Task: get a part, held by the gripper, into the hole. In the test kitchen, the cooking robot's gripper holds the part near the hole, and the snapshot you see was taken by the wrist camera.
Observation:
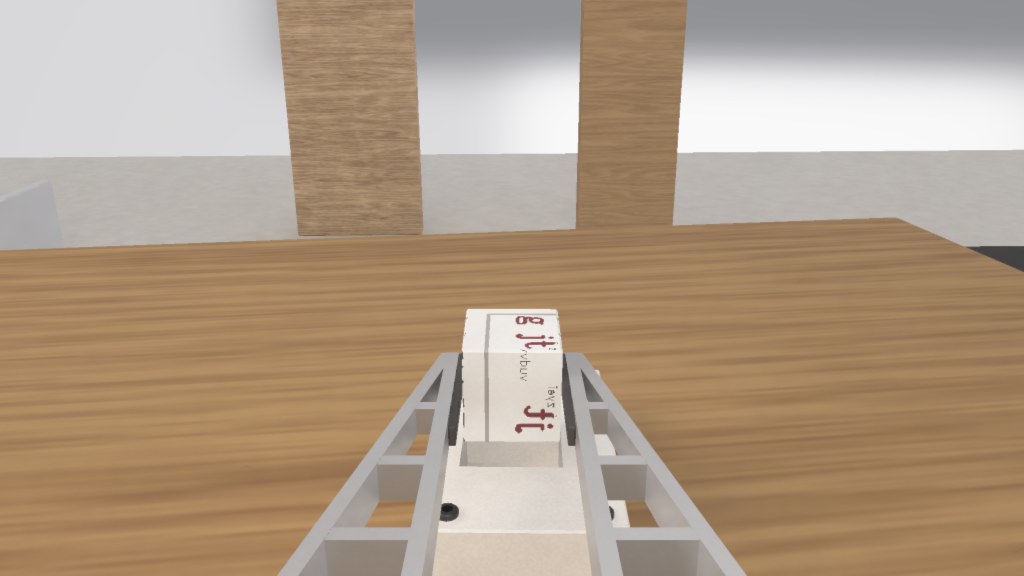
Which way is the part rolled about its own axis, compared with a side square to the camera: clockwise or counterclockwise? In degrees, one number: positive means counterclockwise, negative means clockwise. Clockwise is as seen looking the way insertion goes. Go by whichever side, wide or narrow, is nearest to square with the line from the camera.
0.2
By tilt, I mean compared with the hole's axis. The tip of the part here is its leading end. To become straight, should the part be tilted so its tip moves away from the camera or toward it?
It should be tilted so its tip moves toward the camera.
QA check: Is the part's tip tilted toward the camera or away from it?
The tip is tilted 4.0° away from the camera.
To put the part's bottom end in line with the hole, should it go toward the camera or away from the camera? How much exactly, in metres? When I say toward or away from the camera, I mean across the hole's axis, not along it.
away, 0.0011 m
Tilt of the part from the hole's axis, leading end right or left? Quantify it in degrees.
left, 0.4°
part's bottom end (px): (511, 416)
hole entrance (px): (511, 440)
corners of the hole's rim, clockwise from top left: (466, 416), (559, 416), (563, 467), (459, 466)
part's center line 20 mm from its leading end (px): (512, 344)
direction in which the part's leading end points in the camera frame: [-0.01, 0.92, 0.40]
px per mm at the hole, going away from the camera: 2.0
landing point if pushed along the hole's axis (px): (511, 442)
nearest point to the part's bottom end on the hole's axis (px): (511, 414)
